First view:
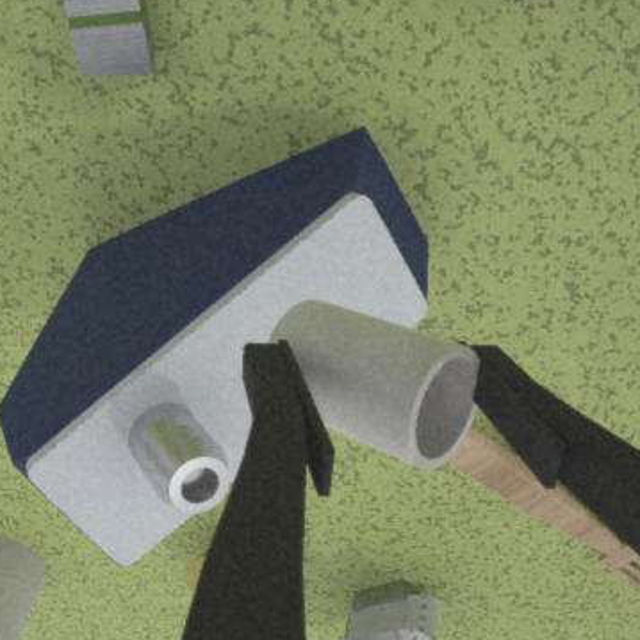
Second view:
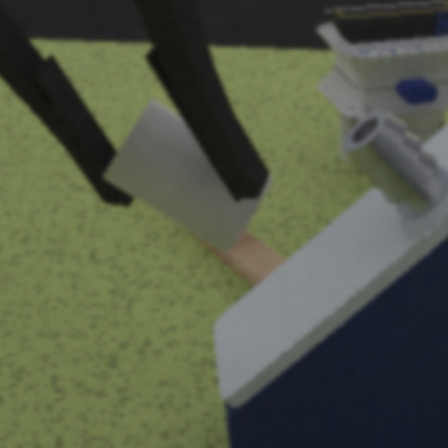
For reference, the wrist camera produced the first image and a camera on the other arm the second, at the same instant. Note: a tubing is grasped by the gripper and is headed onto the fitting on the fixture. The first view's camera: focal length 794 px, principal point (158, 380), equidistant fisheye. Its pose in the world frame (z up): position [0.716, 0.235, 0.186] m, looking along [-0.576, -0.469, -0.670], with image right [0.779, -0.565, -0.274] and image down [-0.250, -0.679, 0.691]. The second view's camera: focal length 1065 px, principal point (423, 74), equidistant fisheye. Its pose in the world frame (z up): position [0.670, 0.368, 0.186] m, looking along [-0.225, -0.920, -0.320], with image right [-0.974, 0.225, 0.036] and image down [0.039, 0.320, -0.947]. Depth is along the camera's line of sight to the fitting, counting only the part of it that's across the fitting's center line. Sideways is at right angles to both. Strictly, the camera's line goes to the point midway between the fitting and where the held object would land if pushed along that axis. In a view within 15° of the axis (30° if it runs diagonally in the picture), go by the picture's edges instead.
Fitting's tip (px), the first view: (199, 485)
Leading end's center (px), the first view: (302, 353)
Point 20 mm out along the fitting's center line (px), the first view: (239, 539)
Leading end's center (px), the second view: (248, 213)
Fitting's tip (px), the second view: (364, 130)
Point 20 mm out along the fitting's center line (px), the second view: (308, 70)
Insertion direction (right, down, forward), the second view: [0.61, 0.69, 0.39]
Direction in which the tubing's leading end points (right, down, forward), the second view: [0.82, 0.54, 0.19]
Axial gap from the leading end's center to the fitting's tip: 9 mm
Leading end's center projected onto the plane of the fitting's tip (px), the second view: (275, 239)
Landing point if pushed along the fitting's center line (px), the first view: (280, 338)

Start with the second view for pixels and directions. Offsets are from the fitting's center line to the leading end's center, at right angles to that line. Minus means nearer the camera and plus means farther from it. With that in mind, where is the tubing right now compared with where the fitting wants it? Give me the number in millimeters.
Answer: -8 mm

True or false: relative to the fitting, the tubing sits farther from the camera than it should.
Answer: False

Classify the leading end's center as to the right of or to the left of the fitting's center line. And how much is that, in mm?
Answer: 32 mm left

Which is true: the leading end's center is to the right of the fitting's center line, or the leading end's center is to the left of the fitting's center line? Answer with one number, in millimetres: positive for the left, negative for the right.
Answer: 32

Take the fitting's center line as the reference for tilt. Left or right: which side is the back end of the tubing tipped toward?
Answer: Left

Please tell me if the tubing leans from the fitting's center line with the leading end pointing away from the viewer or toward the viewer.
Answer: Toward

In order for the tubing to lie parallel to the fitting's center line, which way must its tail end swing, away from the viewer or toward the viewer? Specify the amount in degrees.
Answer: 14° toward

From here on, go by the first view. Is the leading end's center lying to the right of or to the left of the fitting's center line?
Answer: Right

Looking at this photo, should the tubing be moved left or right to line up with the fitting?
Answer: It should be moved left.
